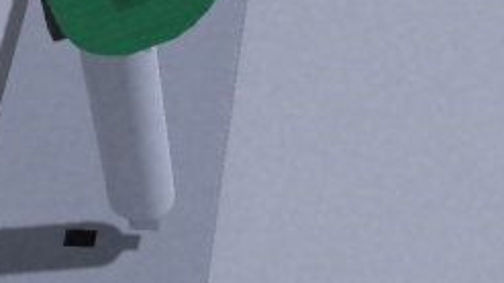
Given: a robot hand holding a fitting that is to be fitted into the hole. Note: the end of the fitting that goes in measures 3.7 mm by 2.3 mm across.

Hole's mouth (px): (80, 238)
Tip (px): (146, 222)
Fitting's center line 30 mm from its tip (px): (121, 72)
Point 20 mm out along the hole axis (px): (56, 145)
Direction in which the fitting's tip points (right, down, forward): [0.00, 0.61, 0.79]
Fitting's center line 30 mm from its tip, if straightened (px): (118, 72)
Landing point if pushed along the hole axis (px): (149, 239)
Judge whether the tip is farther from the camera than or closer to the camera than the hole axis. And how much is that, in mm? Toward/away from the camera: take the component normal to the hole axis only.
Closer, 3 mm
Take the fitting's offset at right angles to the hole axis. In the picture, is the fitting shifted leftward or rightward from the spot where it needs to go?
It's shifted rightward.
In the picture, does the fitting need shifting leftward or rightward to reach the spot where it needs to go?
It needs shifting leftward.
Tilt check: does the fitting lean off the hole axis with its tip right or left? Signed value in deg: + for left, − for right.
0.7
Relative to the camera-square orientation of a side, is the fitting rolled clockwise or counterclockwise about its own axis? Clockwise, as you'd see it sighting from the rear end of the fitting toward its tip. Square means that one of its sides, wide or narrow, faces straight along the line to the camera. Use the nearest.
Clockwise
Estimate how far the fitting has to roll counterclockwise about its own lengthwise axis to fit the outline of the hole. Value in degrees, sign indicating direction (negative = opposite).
0.0
